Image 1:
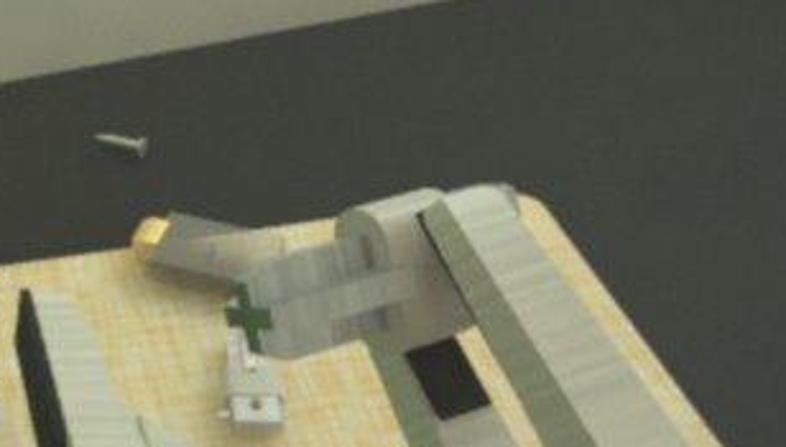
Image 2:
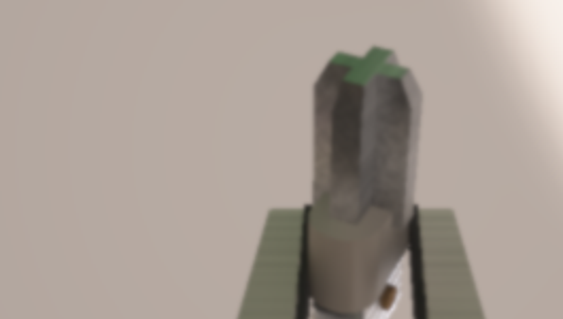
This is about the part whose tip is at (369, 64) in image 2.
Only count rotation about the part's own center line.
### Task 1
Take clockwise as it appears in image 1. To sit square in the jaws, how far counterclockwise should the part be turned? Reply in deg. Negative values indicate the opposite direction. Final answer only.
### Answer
+23
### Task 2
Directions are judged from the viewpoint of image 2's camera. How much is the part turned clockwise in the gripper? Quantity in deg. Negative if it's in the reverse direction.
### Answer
+23
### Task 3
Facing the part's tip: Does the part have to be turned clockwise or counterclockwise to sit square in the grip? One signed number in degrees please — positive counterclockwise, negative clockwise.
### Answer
+23
